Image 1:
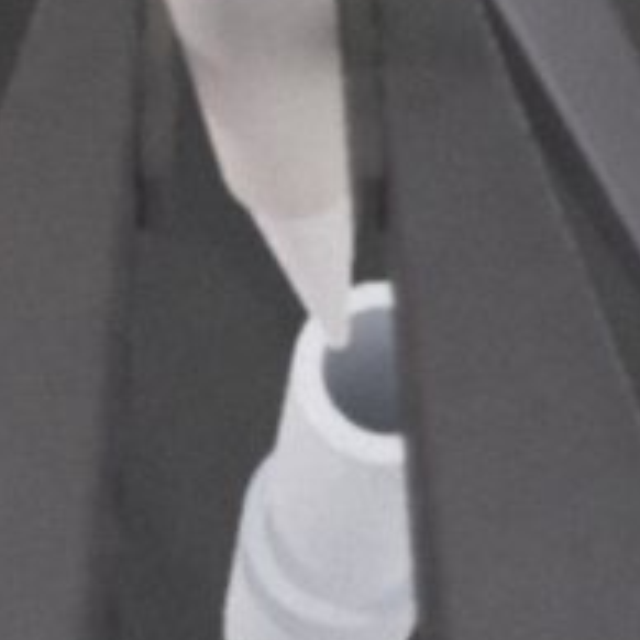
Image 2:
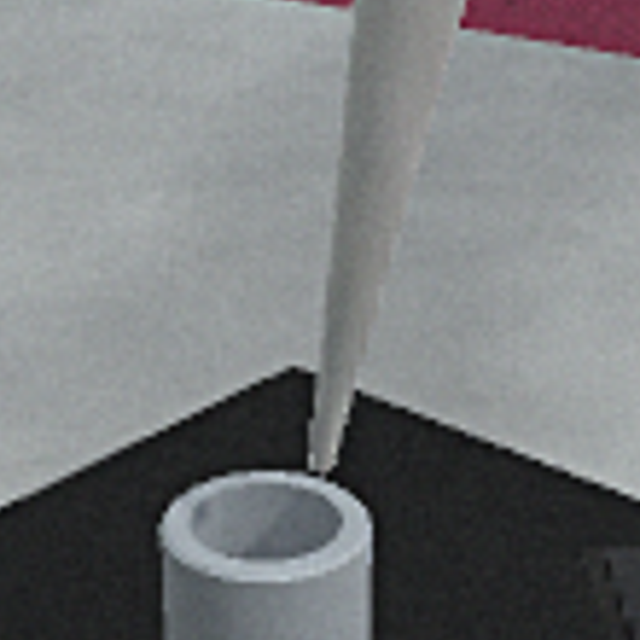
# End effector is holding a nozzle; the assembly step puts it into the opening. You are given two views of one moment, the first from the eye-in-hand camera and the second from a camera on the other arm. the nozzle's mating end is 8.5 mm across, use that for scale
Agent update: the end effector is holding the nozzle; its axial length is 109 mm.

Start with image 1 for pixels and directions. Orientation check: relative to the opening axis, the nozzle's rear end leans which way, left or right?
left
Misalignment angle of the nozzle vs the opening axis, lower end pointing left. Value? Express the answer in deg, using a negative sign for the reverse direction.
-7.4
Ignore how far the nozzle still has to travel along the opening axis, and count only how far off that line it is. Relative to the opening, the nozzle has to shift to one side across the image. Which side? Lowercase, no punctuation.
right
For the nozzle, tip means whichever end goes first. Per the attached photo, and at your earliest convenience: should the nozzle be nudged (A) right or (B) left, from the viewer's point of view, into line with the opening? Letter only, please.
A
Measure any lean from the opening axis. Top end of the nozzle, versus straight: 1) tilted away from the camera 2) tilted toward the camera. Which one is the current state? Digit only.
2
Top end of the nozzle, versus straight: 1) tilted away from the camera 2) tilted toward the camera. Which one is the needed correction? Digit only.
1
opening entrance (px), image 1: (387, 370)
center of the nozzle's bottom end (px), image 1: (337, 338)
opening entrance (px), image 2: (265, 520)
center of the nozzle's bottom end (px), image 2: (320, 466)
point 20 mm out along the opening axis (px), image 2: (261, 273)
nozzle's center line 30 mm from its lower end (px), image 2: (396, 65)
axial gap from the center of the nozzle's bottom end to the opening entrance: 6.0 mm
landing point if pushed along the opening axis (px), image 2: (320, 538)
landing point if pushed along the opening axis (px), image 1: (331, 363)
